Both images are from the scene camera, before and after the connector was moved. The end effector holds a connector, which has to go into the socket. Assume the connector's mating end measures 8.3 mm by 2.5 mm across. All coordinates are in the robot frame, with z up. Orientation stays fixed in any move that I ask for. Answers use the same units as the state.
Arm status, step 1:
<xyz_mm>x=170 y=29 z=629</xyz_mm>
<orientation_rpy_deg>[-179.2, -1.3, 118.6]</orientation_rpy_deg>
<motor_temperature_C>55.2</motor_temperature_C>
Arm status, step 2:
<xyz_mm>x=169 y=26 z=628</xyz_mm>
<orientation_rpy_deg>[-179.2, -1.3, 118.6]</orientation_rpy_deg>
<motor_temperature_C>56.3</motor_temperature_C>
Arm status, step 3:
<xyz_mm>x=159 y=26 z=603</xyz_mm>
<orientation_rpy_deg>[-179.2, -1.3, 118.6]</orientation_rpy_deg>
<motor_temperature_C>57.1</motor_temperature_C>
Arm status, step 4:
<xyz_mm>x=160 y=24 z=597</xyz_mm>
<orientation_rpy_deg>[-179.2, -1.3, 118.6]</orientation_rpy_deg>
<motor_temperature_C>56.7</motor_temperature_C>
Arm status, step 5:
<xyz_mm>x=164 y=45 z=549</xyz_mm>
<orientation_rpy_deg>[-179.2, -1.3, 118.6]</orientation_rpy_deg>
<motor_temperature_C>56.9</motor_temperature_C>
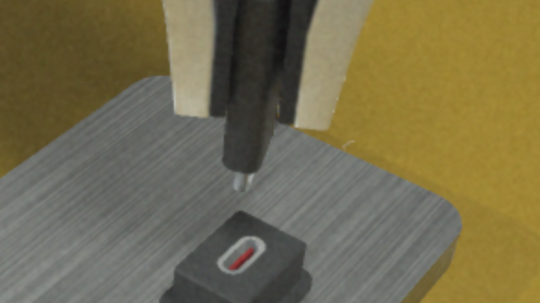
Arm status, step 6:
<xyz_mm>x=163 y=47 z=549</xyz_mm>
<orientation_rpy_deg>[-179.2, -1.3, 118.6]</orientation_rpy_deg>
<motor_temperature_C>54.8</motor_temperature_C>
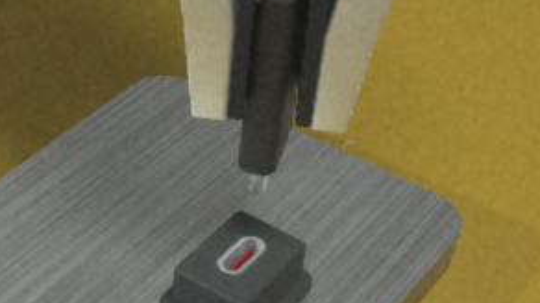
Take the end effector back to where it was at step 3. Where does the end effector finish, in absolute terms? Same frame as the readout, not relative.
x=159 y=26 z=603
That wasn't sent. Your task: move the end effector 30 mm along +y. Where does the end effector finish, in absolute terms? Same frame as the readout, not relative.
x=163 y=77 z=549
